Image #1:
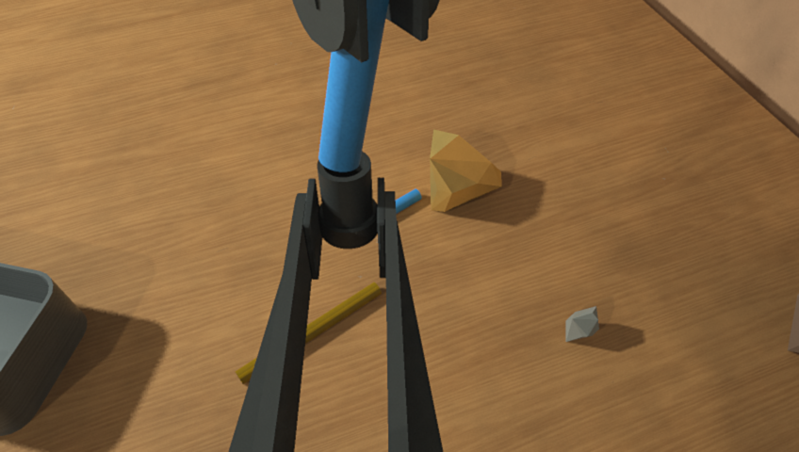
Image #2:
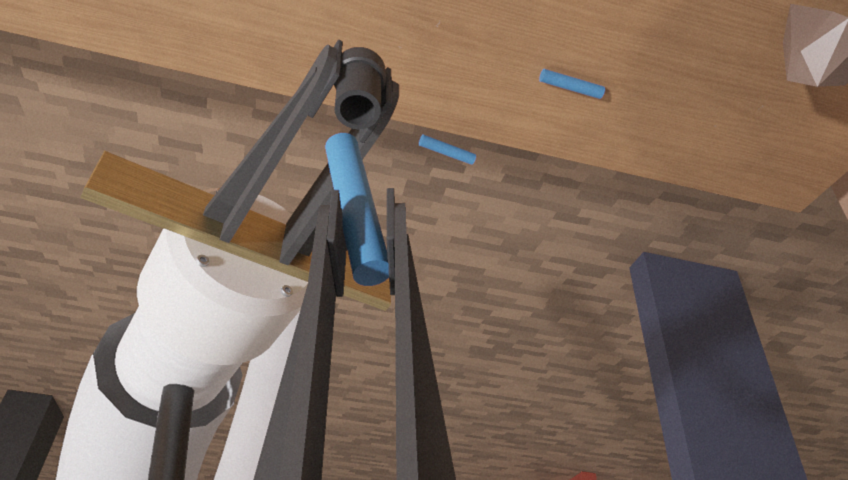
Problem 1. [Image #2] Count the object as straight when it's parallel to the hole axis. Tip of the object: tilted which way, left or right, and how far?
12° to the left

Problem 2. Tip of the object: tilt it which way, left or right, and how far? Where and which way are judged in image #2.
12° to the right

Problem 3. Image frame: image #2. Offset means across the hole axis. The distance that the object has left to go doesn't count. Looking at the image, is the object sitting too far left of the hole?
Yes

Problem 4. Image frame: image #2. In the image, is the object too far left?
Yes

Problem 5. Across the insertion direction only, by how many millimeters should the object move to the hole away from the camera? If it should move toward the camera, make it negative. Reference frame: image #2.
-7.8 mm

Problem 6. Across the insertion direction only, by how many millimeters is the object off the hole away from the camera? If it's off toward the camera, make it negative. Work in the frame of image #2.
+7.8 mm
